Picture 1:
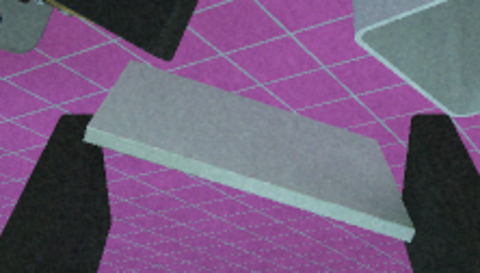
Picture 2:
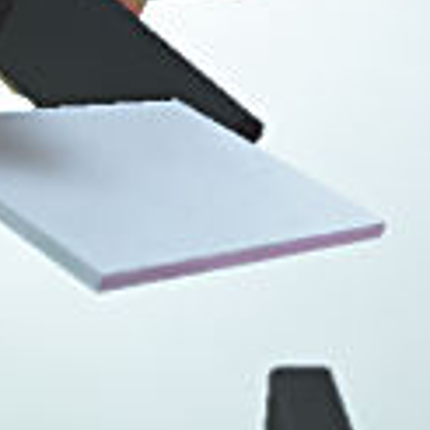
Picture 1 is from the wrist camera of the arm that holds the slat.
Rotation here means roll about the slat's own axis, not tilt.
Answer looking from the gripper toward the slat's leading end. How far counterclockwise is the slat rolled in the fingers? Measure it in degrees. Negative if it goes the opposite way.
-19
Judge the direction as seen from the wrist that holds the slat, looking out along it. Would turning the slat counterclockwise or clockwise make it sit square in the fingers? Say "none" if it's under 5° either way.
Counterclockwise
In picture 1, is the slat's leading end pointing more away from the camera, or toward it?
Away
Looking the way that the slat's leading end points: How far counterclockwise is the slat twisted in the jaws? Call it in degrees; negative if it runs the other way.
-19
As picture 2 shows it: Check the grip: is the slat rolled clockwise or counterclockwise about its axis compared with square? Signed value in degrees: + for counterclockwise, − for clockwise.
19
